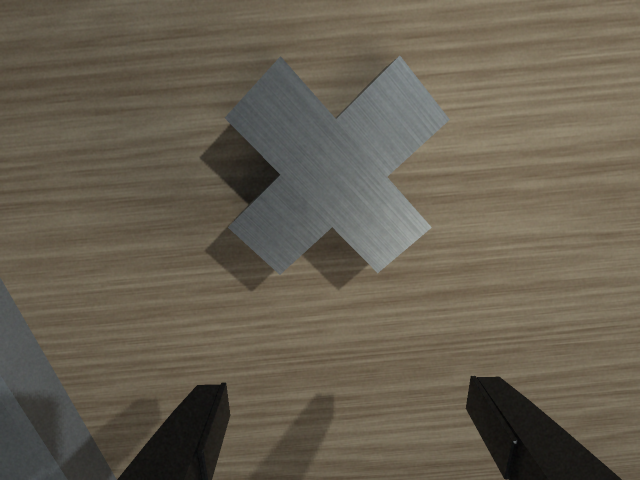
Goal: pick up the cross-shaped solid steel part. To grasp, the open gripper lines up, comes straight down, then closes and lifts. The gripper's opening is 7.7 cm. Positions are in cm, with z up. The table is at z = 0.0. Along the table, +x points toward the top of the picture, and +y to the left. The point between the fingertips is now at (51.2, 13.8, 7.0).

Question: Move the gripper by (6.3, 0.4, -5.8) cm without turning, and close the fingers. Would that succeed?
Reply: Yes.

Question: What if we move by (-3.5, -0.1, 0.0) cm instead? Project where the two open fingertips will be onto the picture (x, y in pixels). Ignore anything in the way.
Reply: (239, 477) and (456, 470)

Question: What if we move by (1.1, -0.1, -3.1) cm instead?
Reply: (246, 317) and (439, 313)
